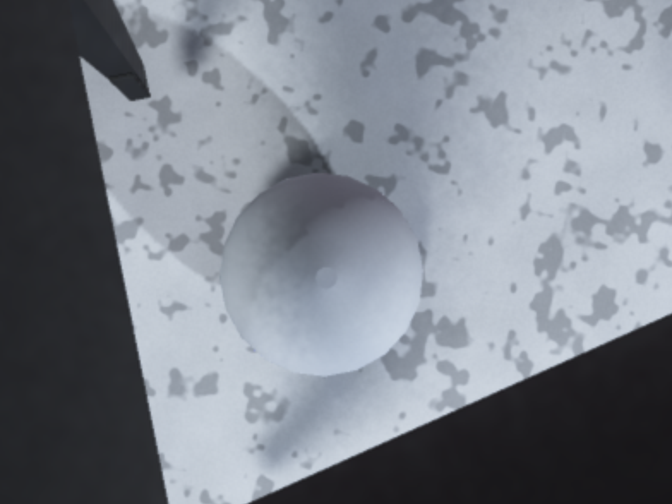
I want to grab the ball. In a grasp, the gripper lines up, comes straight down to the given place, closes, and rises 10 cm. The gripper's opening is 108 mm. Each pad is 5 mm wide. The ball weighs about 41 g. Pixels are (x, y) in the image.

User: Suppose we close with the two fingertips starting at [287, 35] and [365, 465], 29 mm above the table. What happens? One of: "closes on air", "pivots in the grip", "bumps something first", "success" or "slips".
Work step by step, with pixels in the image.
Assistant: Way in: clear.
The fingers overlap it by 22 mm from their tips.
Width at the pads: 48 mm
Once gripped, the pads press on it about 10° from head-on.
Weight: about 41 g
Center of mass: [321, 274], 3 mm horizontally from the middle of where it's gripped
The pads can hold that.
Answer: success
